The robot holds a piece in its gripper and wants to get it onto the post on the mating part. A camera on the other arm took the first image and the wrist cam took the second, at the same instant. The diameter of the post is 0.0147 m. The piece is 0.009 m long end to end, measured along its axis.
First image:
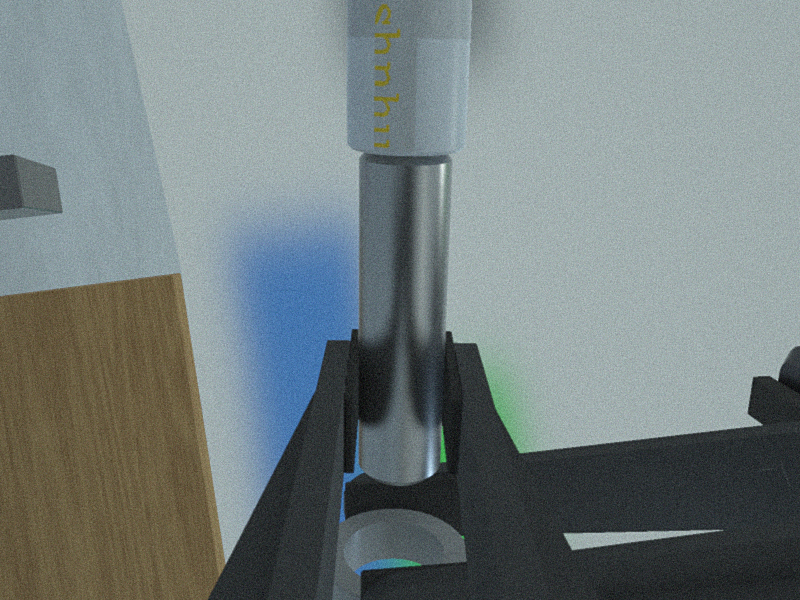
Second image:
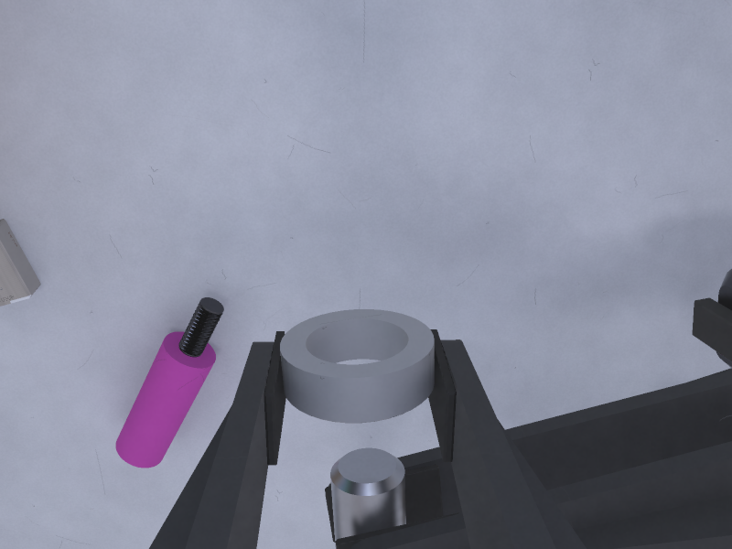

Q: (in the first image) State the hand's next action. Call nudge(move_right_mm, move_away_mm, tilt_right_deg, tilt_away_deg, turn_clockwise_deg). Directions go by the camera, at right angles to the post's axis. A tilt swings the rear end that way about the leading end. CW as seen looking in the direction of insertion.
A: nudge(0.6, -0.6, 0, 0, 0)
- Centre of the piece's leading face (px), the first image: [394, 551]
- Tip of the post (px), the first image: [399, 468]
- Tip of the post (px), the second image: [367, 465]
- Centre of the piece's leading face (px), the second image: [359, 382]
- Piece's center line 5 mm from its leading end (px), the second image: [357, 358]
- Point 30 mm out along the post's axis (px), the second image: [360, 326]
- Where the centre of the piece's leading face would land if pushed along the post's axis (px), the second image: [363, 463]
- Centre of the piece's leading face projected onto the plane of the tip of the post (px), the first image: [395, 466]
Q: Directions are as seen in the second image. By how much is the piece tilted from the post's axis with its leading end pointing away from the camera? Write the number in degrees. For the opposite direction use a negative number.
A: 0
